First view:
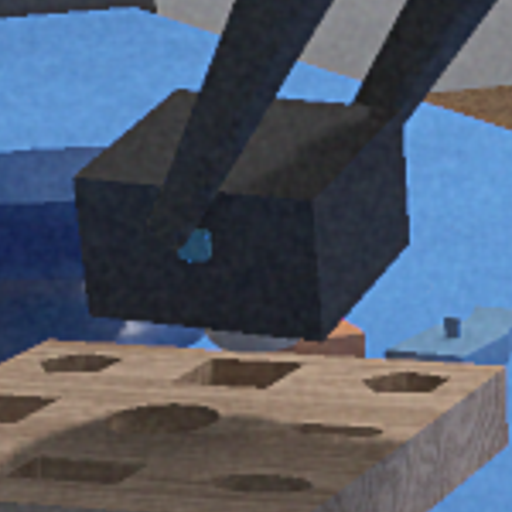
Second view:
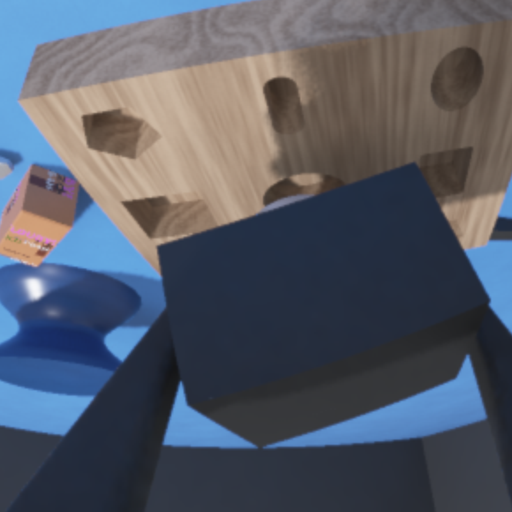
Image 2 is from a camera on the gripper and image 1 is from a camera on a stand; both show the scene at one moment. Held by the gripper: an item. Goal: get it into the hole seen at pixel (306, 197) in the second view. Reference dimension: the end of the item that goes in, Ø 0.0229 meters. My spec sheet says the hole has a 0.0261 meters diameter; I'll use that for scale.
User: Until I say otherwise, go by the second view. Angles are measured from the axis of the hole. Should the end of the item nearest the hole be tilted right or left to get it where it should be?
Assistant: right
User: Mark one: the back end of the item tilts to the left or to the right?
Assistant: right
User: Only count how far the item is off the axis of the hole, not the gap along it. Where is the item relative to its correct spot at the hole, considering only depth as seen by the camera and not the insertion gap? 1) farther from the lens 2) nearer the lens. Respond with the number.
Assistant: 2
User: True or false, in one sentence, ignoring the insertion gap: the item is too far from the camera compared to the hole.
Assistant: False, it is not too far from the camera.
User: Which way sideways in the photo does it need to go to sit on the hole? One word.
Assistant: right
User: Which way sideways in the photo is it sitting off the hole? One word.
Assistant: left
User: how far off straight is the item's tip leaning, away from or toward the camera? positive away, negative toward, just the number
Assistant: +4°
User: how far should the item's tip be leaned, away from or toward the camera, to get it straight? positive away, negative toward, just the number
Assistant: -4°
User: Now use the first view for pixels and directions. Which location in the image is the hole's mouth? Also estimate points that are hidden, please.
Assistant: (162, 418)
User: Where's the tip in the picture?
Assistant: (257, 332)
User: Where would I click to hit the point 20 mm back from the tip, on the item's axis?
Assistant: (250, 248)
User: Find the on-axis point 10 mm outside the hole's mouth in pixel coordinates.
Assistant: (159, 375)
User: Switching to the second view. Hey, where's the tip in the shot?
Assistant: (290, 223)
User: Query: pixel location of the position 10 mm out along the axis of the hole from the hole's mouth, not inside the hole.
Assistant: (309, 227)
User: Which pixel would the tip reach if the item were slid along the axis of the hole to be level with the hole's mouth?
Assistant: (284, 155)
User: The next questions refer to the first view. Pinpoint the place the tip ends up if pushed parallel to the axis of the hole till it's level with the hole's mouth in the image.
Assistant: (262, 421)
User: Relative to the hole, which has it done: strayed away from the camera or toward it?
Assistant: toward
